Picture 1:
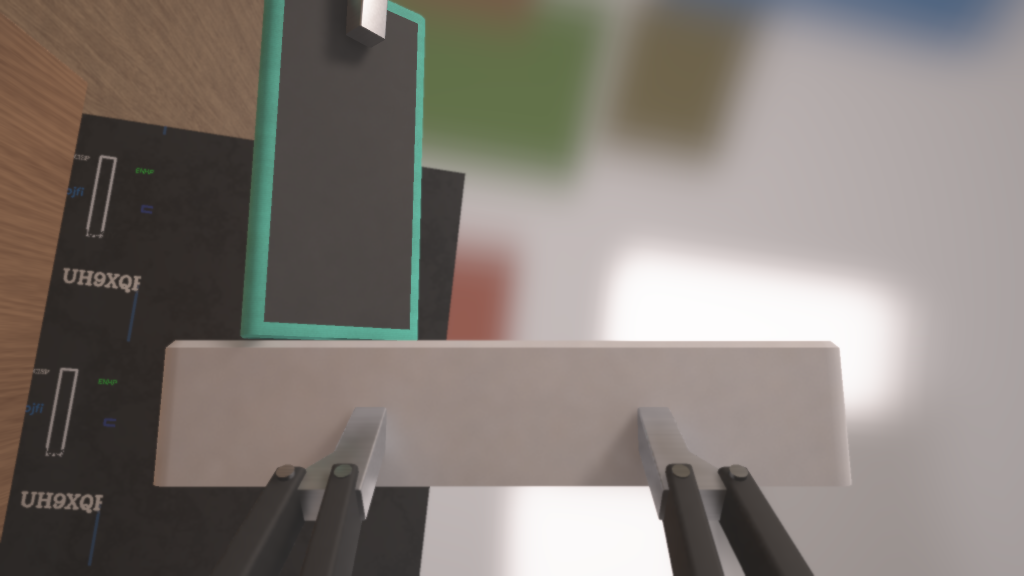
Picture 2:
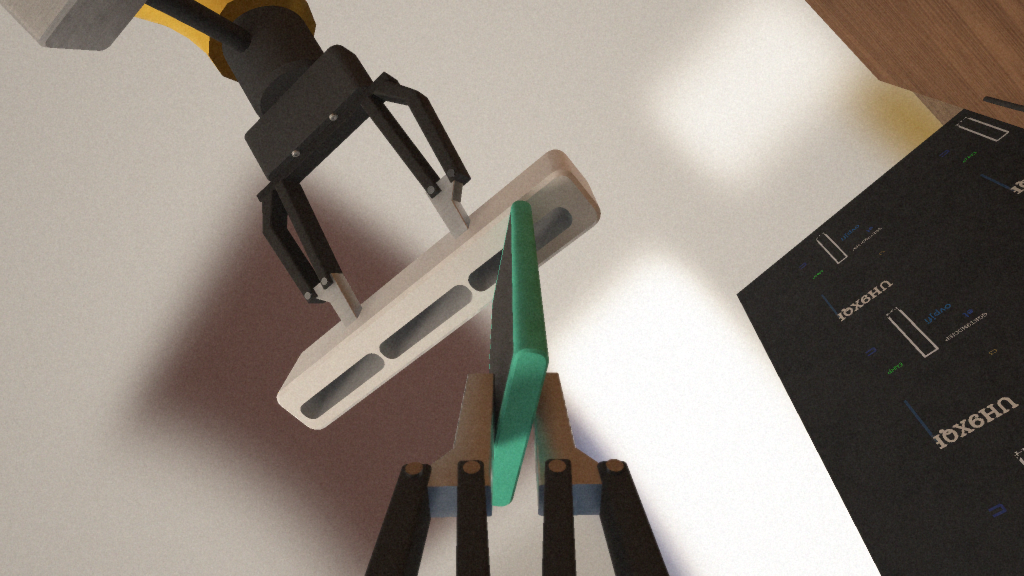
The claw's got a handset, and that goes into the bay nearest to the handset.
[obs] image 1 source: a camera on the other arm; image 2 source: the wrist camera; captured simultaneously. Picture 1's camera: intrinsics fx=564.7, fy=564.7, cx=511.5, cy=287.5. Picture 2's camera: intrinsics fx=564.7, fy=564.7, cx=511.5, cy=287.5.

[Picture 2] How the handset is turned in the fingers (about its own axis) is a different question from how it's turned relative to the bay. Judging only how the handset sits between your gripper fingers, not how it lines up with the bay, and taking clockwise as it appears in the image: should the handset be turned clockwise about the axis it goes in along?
No

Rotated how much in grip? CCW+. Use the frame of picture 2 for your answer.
-12°

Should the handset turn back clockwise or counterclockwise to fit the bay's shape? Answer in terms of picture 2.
clockwise

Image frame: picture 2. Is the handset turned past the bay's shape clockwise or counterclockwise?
counterclockwise

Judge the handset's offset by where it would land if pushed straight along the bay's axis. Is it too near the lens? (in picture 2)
No

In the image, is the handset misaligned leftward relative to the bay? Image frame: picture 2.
Yes
